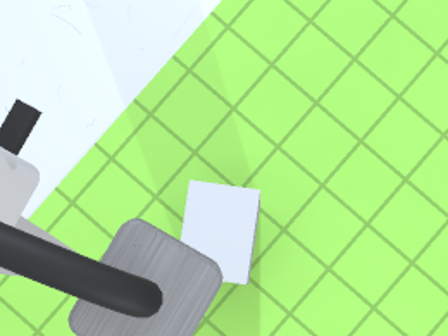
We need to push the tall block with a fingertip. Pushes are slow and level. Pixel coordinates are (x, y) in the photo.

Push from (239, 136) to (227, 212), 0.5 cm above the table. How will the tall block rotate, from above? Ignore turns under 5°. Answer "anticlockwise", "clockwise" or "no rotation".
no rotation
